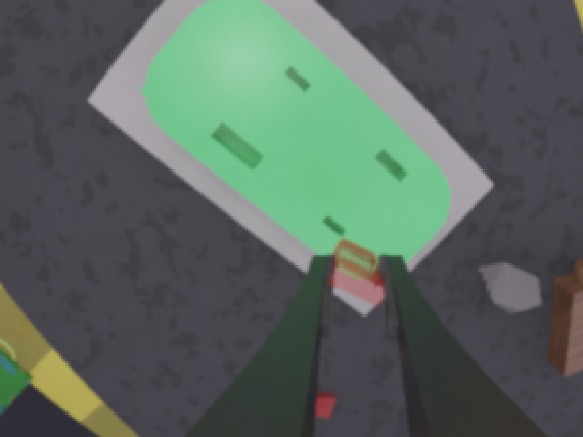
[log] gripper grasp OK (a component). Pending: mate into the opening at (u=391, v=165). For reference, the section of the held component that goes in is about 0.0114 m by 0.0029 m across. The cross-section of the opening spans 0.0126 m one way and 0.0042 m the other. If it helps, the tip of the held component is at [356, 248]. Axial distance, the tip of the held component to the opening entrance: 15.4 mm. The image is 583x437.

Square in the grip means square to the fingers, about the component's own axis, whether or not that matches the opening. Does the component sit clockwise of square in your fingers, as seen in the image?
Yes
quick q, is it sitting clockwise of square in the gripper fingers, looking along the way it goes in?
yes
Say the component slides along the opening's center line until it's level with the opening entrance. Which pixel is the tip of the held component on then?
[347, 230]
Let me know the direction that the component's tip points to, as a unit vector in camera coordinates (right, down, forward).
[0.00, -0.23, 0.97]
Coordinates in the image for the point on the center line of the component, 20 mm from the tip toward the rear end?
[357, 268]
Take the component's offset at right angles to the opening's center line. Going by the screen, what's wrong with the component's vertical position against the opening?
It's low
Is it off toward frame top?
No
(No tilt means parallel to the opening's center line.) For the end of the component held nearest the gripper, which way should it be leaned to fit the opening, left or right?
right
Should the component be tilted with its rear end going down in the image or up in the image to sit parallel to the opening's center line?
Down
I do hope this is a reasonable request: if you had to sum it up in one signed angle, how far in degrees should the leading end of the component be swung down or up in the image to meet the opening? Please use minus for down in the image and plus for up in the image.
+9°
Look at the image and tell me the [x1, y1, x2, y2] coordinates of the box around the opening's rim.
[374, 149, 408, 182]
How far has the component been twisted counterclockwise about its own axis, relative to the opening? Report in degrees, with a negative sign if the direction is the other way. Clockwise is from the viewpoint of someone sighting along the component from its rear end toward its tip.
17
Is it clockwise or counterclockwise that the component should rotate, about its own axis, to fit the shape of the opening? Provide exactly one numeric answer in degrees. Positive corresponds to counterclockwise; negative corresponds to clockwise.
-17
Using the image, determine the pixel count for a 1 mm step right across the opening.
2.9
